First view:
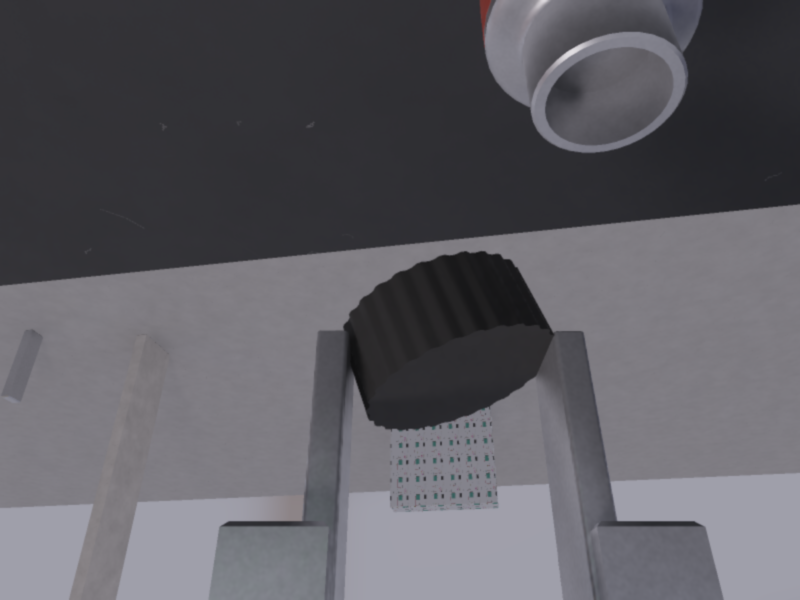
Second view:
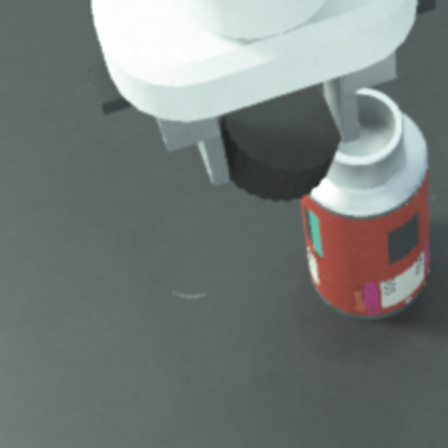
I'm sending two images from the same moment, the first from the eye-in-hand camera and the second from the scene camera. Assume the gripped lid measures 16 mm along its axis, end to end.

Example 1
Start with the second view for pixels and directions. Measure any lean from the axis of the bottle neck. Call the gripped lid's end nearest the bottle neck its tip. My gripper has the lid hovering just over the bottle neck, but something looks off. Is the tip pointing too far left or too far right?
Too far left.
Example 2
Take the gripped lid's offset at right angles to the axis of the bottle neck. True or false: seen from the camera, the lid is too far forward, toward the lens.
True
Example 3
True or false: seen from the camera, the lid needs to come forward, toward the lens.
False
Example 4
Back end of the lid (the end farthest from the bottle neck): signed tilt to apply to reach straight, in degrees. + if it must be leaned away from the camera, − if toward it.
-6°
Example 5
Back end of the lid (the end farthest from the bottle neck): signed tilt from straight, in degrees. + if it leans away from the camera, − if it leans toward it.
6°
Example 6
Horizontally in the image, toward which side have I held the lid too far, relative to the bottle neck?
The left.
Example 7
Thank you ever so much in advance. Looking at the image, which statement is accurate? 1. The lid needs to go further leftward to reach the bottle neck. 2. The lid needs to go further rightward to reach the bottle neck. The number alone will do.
2
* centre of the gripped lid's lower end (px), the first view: (433,312)
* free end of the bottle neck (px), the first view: (607,100)
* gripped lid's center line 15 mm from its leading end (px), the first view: (461,378)
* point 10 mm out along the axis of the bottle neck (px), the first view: (617,136)
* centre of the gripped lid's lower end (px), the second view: (271,153)
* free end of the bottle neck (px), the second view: (359,125)
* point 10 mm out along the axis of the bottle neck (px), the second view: (358,109)
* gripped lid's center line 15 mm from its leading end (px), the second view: (282,123)
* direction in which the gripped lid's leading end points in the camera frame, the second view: [-0.27, 0.51, 0.82]
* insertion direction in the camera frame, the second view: [0.03, 0.41, 0.91]
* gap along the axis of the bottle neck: 36.9 mm
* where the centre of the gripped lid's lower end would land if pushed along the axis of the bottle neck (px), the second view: (280,209)
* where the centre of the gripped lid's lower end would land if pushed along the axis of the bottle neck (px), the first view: (428,172)
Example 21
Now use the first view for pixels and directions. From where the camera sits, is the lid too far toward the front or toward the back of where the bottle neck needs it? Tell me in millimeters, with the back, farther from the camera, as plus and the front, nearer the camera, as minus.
+11.4 mm
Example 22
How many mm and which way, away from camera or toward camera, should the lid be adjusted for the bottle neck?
11.4 mm toward the camera.
